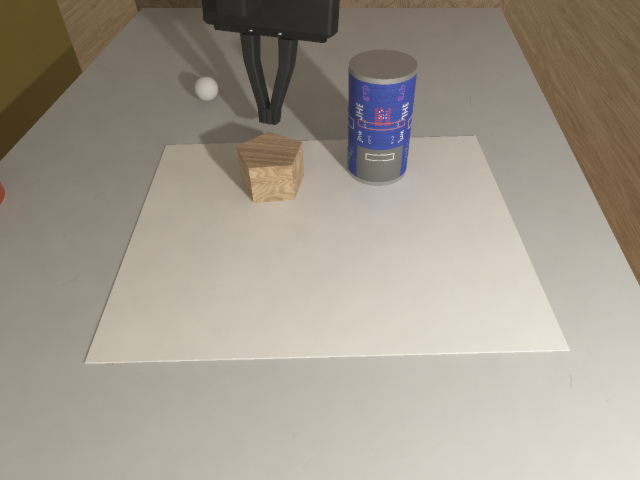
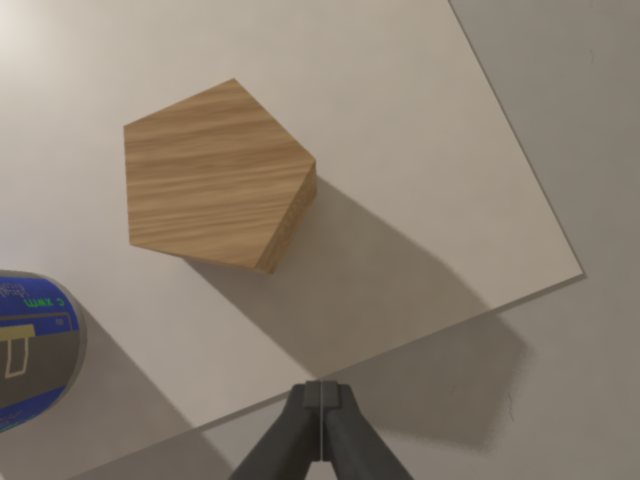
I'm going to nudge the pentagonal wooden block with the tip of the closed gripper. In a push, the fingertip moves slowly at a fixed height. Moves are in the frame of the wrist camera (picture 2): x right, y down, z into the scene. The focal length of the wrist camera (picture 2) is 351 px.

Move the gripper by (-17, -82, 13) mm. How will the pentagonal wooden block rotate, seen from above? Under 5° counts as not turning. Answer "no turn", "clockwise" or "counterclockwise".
counterclockwise

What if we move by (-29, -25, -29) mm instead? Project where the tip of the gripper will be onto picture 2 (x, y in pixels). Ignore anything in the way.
(217, 365)
